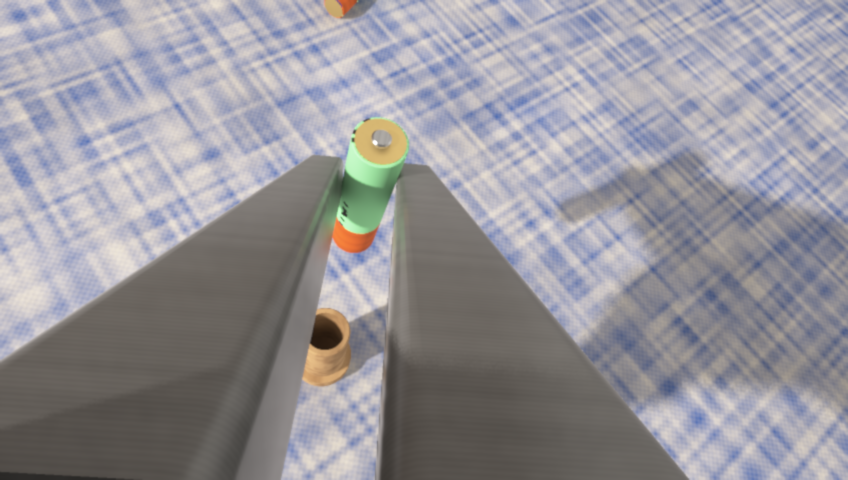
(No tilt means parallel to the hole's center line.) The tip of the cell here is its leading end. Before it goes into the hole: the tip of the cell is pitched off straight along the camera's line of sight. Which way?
Away from the lens
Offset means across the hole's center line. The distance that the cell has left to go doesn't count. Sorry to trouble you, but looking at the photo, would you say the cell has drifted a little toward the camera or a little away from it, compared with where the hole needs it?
away
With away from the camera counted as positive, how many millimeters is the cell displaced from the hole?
13 mm
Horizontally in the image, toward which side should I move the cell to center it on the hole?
The left.
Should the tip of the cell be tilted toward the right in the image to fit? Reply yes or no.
yes
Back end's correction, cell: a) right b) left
b
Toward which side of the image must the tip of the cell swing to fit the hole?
Right
